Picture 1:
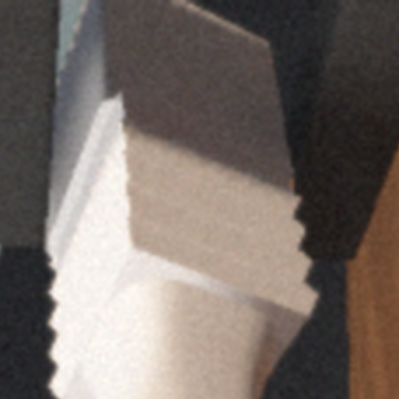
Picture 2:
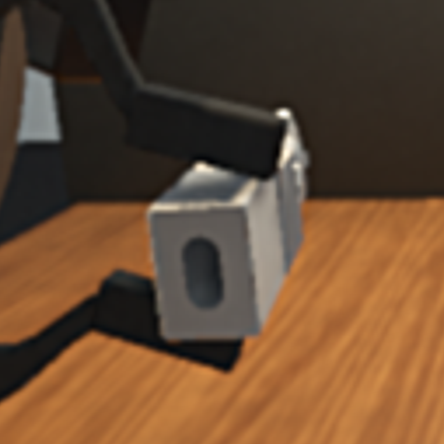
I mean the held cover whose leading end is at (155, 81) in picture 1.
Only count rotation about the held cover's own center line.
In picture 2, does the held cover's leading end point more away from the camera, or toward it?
Toward

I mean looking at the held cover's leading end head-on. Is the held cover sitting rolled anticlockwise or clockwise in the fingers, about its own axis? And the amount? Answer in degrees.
18° anticlockwise

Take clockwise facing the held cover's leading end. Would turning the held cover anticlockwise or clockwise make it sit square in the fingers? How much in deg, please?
18° clockwise

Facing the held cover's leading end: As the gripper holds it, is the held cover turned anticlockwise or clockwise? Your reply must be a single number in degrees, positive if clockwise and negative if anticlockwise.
-18
